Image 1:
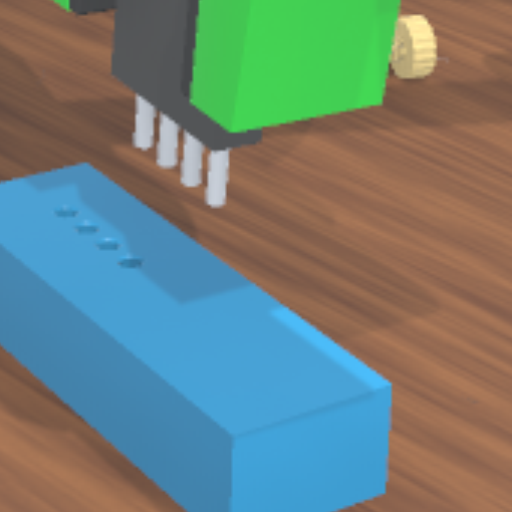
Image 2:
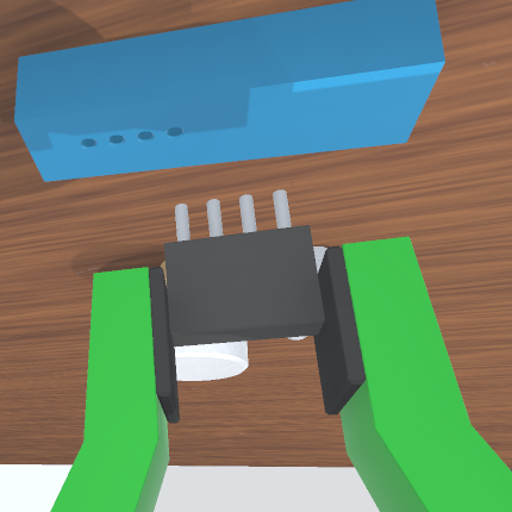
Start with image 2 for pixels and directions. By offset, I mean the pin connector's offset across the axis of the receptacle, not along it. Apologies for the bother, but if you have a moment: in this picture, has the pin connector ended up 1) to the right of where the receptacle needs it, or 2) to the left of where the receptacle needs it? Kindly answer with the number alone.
1
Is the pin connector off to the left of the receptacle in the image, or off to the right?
It's off to the right.
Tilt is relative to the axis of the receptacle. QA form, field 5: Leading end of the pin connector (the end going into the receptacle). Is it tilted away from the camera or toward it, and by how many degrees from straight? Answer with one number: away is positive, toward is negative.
2.3°
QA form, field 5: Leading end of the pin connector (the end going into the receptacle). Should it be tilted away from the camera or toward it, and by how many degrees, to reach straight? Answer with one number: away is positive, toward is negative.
-2.3°
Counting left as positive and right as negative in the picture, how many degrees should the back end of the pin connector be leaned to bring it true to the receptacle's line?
3.2°
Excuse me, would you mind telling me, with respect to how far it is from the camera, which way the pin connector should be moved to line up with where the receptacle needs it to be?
Farther from the camera
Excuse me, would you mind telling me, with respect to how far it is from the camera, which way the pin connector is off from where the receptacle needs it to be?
Too near the camera
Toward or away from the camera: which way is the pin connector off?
Toward the camera
